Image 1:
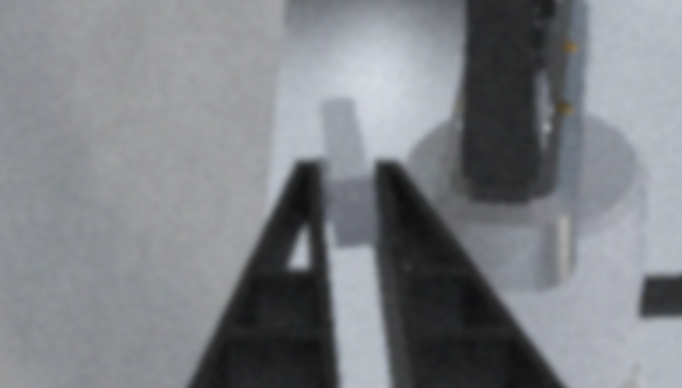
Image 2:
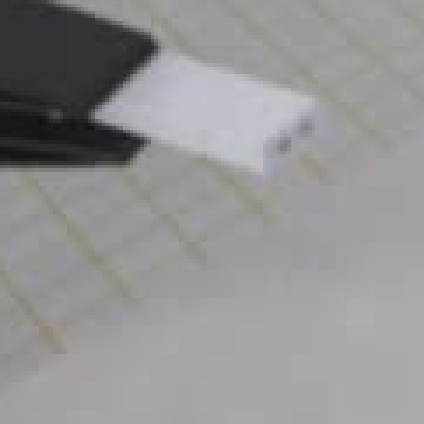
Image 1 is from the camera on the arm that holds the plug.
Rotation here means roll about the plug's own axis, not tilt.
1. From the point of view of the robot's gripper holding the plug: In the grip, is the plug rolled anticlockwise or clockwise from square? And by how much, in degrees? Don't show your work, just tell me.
Anticlockwise, 7°
